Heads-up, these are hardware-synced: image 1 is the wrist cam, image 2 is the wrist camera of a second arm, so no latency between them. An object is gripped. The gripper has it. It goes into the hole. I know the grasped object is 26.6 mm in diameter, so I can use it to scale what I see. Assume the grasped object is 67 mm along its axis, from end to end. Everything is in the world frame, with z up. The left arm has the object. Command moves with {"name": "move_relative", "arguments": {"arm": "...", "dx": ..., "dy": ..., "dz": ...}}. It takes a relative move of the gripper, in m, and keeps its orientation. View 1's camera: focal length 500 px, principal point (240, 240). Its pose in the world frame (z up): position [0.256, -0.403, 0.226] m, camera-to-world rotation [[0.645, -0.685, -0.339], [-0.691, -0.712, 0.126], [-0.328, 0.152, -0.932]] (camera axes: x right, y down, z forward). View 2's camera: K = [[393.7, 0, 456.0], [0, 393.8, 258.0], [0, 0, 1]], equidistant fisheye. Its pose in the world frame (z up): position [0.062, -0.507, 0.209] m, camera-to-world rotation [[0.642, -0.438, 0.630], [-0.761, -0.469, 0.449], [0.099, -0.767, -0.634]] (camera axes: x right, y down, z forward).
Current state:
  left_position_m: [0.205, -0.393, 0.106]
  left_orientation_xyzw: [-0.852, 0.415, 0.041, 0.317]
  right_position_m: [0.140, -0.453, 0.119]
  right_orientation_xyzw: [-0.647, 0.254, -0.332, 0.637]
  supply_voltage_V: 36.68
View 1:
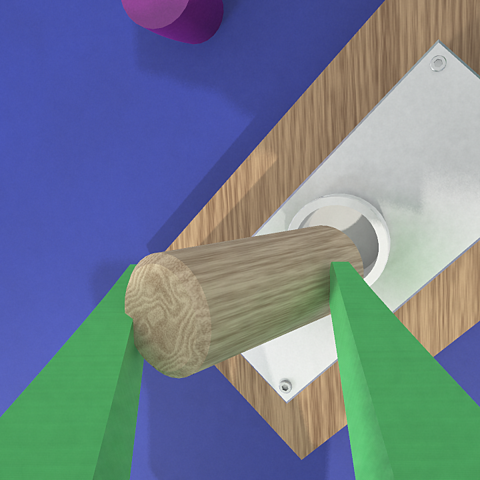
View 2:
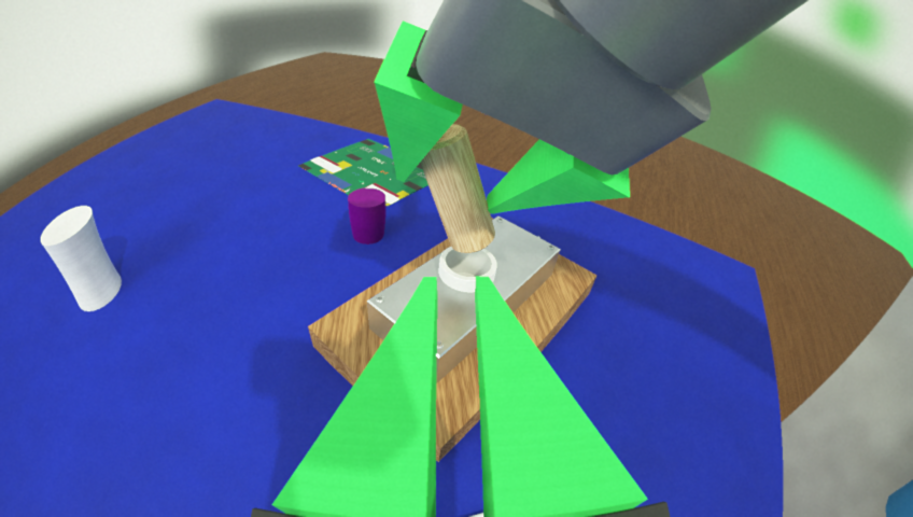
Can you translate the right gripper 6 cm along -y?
{"name": "move_relative", "arguments": {"arm": "right", "dx": 0.000, "dy": -0.060, "dz": 0.000}}
